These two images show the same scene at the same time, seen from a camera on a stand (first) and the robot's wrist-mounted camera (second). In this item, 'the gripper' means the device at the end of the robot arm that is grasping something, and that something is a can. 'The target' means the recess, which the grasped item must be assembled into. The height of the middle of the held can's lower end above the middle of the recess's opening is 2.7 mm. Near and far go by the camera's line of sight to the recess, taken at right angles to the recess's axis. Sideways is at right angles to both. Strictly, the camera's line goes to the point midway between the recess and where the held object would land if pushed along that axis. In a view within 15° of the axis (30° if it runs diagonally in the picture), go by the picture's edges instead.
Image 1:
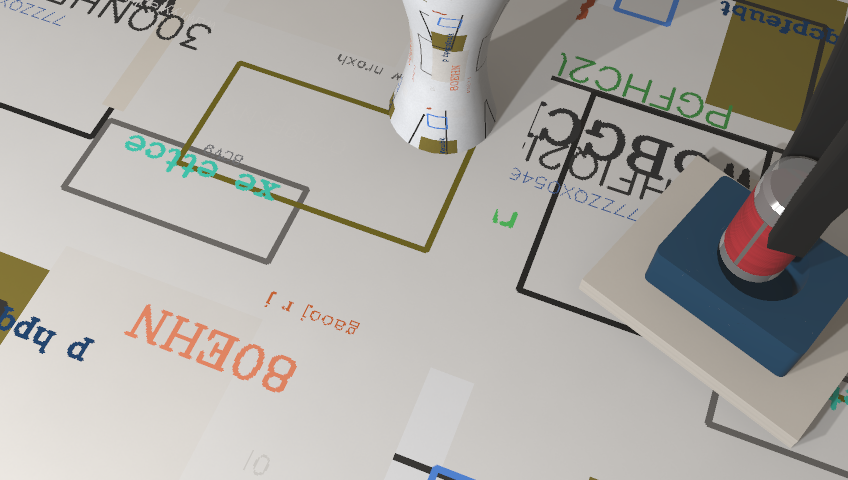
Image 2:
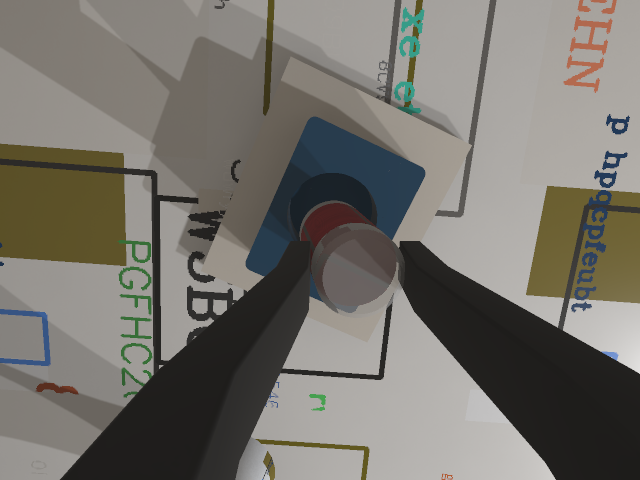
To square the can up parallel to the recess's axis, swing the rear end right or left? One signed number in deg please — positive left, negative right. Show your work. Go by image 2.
Leading end at x=332, y=232
50 mm back along its center line: x=357, y=269
If it were straight, that would be at x=336, y=270
The difference has a component of 20.7 px right
At about 3.38 px/mm, that's 20.7 / 3.38 = 6.1 mm
Its rear end leans asin(6.1 / 50) = 7° that way, so its leading end points left
So: 7
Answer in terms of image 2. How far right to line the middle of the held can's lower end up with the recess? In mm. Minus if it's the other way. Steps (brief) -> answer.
Leading end at x=332, y=232, recess at x=332, y=218
Gap along the axis ≈ 2.7 mm
Pushed straight in, it lands at x=332, y=231
Its miss has a component of 0.0 px left
Scale that way ≈ 2.47 px/mm
Offset = 0.0 / 2.47 = 0.0 mm
So: 0.0
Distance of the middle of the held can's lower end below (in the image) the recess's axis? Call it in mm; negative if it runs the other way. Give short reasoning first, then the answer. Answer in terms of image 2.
Leading end at x=332, y=232, recess at x=332, y=218
Gap along the axis ≈ 2.7 mm
Pushed straight in, it lands at x=332, y=231
Its miss has a component of 13.0 px toward the bottom of the picture
Scale that way ≈ 2.42 px/mm
Offset = 13.0 / 2.42 = 5.4 mm
So: 5.4
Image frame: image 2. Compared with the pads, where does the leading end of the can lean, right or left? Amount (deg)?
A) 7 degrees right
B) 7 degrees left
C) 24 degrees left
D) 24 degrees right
B
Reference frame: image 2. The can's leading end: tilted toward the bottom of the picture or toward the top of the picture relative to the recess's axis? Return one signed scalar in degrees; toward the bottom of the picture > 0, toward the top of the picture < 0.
0
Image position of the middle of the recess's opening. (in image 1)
x=763, y=260
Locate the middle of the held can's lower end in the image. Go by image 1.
x=751, y=252
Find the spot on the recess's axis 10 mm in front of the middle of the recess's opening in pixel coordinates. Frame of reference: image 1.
x=771, y=247
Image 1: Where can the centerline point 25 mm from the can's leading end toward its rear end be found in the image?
x=772, y=226
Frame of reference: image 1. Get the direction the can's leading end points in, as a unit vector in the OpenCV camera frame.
[-0.01, 0.41, 0.91]
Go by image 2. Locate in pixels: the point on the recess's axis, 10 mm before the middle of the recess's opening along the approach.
x=332, y=223
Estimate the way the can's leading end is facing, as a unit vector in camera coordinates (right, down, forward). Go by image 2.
[-0.12, -0.23, 0.96]
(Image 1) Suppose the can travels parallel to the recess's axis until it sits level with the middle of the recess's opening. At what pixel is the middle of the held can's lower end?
x=749, y=256
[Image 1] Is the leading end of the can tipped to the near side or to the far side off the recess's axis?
Far side
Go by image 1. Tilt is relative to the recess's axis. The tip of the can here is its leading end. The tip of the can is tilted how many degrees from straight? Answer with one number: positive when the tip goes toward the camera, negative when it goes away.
-7°
